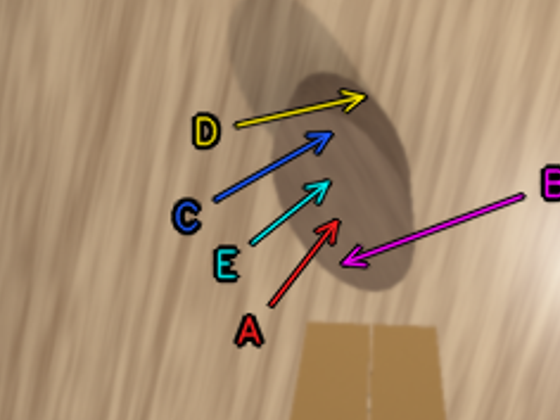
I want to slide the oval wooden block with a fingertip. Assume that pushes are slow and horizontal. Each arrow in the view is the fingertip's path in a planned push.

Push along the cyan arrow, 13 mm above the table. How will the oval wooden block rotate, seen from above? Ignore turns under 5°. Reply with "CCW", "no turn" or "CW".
no turn
